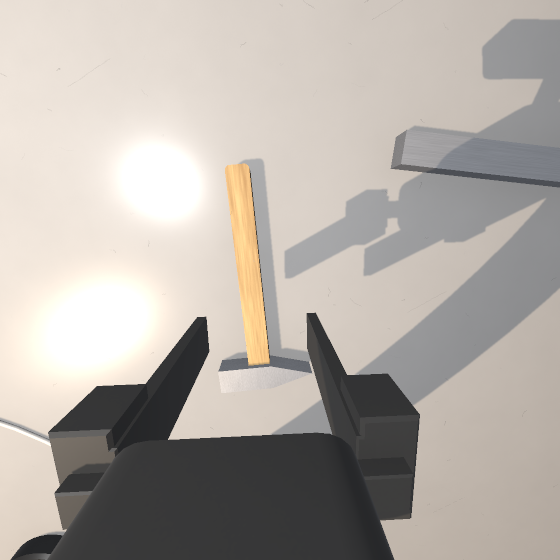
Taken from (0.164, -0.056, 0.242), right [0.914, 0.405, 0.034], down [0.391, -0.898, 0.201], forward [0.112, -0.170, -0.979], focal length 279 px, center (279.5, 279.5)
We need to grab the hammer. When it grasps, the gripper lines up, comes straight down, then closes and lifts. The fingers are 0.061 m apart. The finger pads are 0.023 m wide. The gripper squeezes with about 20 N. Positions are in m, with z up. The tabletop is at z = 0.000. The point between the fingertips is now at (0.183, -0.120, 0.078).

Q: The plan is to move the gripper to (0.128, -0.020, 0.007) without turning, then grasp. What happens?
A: It swings in the fingers, since they grip too far from its center of mass.
